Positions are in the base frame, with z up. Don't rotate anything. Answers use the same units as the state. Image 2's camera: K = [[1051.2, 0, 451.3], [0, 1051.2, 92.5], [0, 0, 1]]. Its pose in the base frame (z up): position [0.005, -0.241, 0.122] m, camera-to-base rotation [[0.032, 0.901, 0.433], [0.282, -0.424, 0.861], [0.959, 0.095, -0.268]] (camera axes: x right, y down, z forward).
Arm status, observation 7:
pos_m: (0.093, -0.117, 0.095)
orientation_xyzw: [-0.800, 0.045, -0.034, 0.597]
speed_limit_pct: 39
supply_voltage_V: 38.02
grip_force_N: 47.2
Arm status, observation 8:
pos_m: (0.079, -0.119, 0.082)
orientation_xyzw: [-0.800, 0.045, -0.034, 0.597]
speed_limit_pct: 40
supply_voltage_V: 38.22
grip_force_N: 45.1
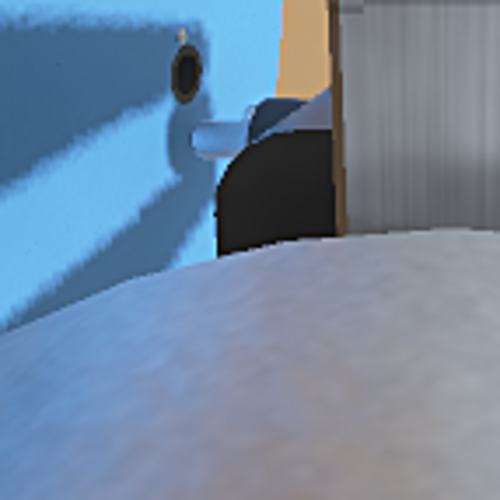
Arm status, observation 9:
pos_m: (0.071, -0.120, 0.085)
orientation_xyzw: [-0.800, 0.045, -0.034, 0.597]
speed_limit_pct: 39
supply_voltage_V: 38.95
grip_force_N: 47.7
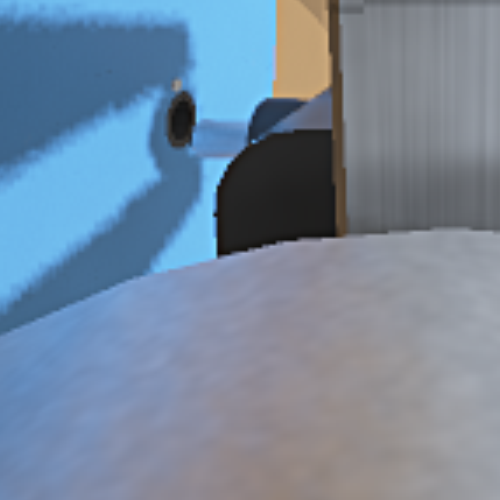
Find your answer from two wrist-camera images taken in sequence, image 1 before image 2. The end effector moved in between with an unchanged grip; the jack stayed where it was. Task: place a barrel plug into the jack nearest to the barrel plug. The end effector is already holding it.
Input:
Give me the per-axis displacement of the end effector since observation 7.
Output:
(-0.022, -0.003, -0.010)

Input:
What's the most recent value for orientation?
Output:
[-0.800, 0.045, -0.034, 0.597]

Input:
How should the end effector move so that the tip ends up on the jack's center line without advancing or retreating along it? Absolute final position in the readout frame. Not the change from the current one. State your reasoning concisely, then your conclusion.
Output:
Now at (0.071, -0.120, 0.085)
Move by (-0.001, 0.004, 0.000)
x: 0.071 - 0.001 = 0.070
y: -0.120 + 0.004 = -0.116
z: 0.085 + 0.000 = 0.085
Answer: (0.070, -0.116, 0.085)
